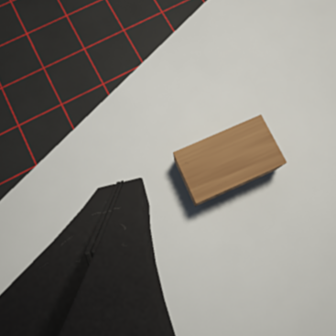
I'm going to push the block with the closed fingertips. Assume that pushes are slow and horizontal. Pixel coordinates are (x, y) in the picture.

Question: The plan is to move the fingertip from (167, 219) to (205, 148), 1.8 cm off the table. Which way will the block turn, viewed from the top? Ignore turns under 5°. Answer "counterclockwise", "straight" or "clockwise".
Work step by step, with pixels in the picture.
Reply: In the picture, it goes mostly up.
The center of mass is at (227, 161).
The push's line passes left of the center of mass.
Pushing up, left of the center of mass, turns it clockwise.
Answer: clockwise
